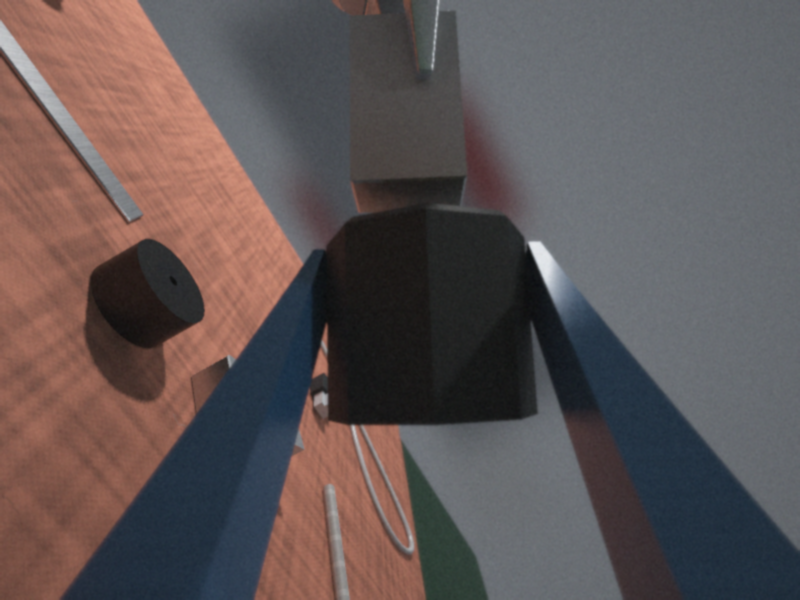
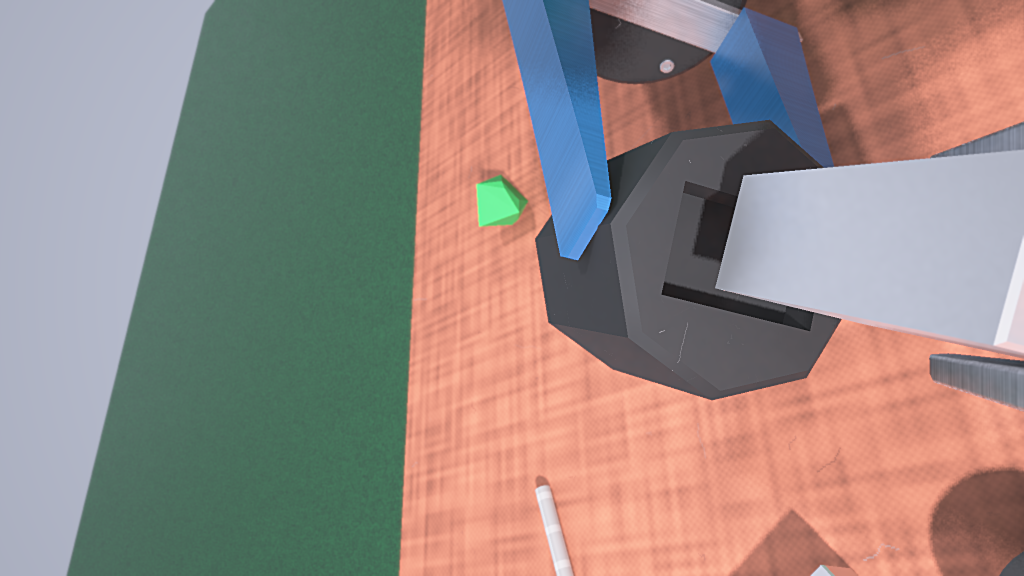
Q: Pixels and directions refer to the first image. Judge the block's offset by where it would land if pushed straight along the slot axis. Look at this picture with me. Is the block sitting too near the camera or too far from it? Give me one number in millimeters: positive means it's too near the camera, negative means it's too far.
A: +2 mm
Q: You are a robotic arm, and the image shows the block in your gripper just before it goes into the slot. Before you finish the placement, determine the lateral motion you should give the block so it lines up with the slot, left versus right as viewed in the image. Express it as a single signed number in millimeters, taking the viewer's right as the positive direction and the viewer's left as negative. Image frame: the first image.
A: +3 mm
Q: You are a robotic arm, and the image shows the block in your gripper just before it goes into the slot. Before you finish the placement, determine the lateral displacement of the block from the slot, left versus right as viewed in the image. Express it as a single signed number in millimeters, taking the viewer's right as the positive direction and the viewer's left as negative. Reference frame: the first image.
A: -3 mm
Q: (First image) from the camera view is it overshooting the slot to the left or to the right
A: to the left
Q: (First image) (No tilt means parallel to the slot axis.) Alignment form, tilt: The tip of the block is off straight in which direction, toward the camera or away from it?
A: The tip is off straight by 6° toward the camera.
